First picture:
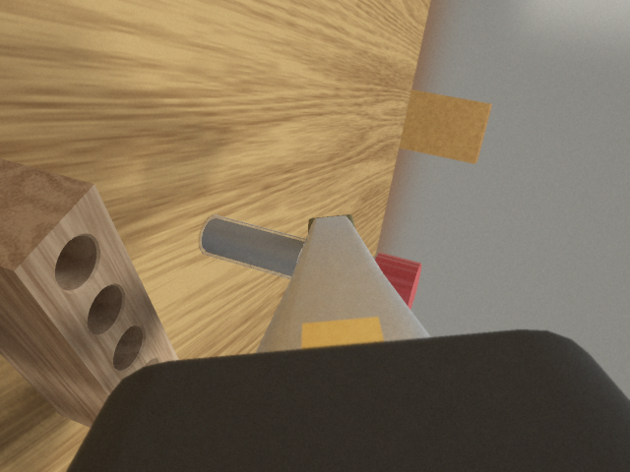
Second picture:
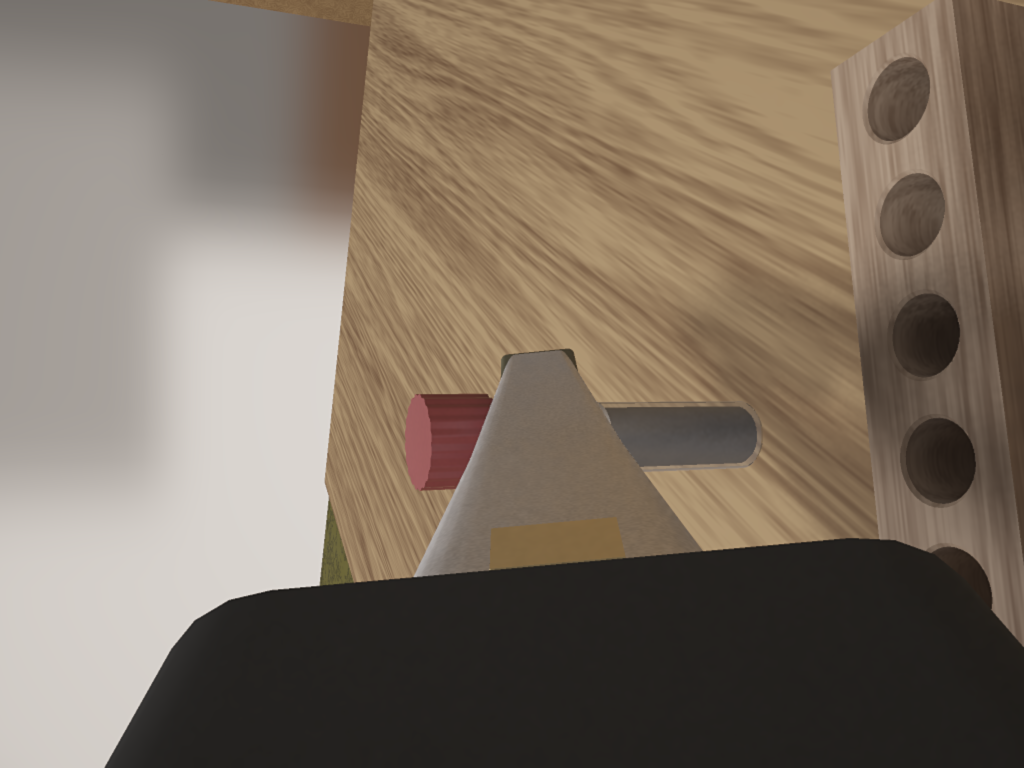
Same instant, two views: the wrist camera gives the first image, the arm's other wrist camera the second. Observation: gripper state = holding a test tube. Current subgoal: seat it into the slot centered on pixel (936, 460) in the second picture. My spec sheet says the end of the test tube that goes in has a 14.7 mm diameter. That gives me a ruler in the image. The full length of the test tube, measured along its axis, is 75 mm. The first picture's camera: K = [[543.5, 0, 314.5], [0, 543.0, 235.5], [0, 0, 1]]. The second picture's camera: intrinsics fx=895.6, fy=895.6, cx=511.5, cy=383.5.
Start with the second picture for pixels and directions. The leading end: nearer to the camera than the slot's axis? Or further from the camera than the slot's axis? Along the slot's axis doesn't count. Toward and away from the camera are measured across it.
further
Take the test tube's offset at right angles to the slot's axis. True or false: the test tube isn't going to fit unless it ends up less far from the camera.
True
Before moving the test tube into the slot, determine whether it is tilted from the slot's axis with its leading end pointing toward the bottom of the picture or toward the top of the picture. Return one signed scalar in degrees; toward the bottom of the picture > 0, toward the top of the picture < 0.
-0.5
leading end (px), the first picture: x=208, y=234
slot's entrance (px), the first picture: x=107, y=310
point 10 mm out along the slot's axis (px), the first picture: x=135, y=320
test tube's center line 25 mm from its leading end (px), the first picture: x=272, y=251
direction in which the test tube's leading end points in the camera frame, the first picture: [-0.93, -0.24, 0.28]
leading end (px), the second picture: x=744, y=434
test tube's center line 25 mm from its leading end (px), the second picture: x=645, y=436
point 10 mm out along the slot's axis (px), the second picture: x=893, y=461
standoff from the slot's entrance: 8.6 mm
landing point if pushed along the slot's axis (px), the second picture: x=775, y=434
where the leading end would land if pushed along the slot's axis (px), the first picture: x=187, y=228
